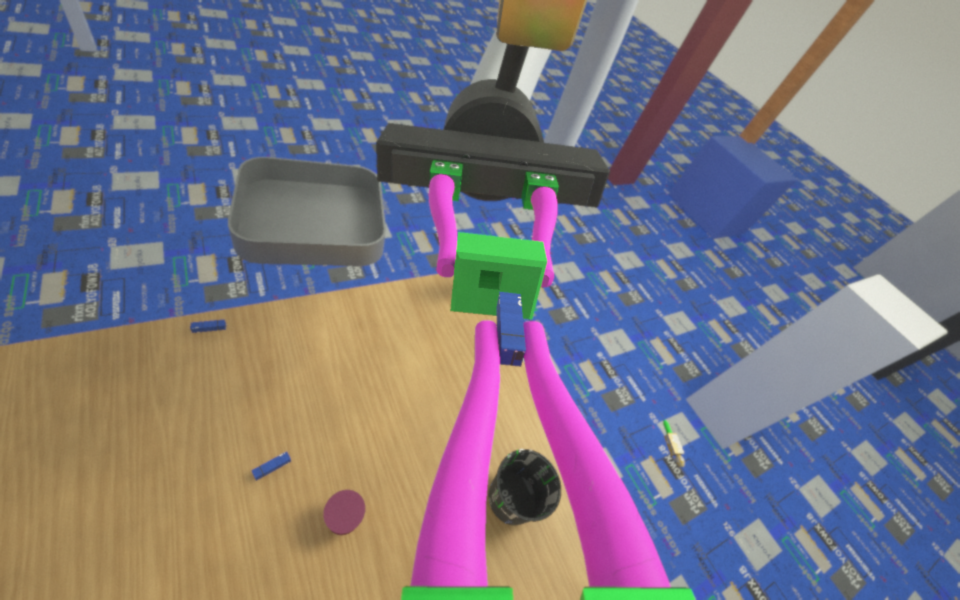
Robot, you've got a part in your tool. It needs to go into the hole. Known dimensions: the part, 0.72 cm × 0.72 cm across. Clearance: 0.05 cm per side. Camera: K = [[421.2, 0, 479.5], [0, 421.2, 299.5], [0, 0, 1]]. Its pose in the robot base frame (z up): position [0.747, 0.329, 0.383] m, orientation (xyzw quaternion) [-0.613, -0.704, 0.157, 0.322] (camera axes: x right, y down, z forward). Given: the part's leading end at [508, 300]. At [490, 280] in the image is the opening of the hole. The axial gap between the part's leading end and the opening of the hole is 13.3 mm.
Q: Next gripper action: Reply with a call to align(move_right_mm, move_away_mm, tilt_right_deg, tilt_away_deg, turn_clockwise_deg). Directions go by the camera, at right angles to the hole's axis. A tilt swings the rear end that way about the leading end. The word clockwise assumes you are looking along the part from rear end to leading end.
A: align(-6.2, 0.4, 0, 0, -1)
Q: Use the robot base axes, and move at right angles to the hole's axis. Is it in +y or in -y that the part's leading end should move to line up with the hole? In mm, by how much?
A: 6 mm -y
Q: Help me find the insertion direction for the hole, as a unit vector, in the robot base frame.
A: [-0.98, 0.03, -0.20]
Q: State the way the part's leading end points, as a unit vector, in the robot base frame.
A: [-0.98, 0.03, -0.20]
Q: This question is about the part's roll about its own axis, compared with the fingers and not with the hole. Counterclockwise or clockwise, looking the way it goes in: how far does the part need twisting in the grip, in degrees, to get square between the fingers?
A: counterclockwise, 6 degrees
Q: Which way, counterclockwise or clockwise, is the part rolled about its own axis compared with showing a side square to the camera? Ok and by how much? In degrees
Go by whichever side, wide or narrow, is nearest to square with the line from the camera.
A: 13° clockwise
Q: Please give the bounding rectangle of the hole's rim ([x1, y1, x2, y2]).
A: [478, 269, 502, 289]
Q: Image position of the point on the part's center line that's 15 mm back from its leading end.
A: [509, 329]
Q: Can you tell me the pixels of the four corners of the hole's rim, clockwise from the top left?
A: [480, 269], [502, 272], [499, 289], [478, 287]
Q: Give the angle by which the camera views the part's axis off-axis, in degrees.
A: 38
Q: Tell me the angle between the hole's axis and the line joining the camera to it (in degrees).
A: 35
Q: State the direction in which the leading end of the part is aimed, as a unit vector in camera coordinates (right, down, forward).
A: [0.02, -0.62, 0.79]
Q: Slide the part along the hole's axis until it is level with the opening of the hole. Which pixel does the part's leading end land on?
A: [506, 278]
